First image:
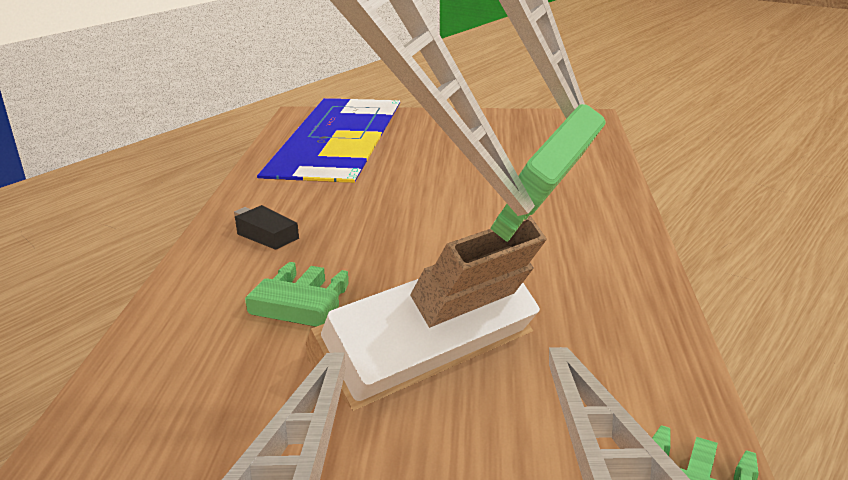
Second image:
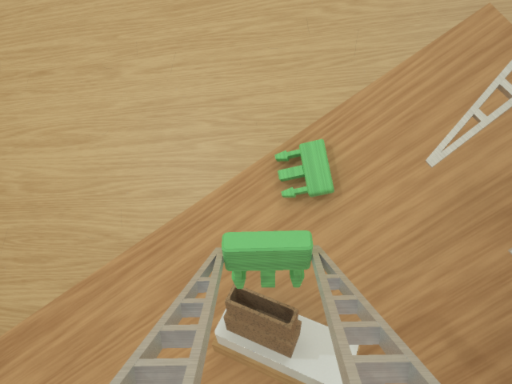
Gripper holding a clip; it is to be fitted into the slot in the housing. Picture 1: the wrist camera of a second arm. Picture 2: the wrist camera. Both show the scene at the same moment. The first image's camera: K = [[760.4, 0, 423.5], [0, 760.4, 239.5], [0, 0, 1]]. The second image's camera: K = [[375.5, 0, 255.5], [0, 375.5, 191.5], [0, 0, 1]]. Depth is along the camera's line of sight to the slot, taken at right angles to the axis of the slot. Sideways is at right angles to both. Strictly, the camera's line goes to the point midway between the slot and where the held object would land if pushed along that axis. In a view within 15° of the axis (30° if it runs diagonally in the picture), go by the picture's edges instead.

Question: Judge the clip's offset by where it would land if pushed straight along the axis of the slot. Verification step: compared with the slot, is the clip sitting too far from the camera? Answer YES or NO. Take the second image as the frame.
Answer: YES

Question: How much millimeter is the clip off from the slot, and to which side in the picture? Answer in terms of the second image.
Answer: 4.1 mm to the right

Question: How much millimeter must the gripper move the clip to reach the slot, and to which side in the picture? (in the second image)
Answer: 4.1 mm to the left

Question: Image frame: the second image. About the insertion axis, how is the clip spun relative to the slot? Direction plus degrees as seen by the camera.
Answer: CCW 24°

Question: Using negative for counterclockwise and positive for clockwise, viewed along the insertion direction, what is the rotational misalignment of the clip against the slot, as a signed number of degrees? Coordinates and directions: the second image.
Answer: -24°

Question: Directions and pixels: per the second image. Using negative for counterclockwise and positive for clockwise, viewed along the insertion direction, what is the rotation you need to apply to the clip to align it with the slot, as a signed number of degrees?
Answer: +24°
